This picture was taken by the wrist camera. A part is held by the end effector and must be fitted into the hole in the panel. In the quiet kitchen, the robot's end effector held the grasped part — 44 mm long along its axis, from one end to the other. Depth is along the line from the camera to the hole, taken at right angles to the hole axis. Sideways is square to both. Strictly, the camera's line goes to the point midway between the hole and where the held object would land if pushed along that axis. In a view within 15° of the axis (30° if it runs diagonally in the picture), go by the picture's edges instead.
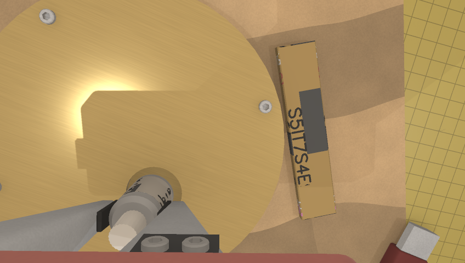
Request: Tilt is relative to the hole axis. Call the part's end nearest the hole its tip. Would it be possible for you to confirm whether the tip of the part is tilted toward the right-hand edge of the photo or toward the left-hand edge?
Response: It is tilted toward the right-hand edge.
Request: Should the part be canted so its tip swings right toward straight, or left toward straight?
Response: Left
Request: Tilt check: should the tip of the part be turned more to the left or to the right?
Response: left
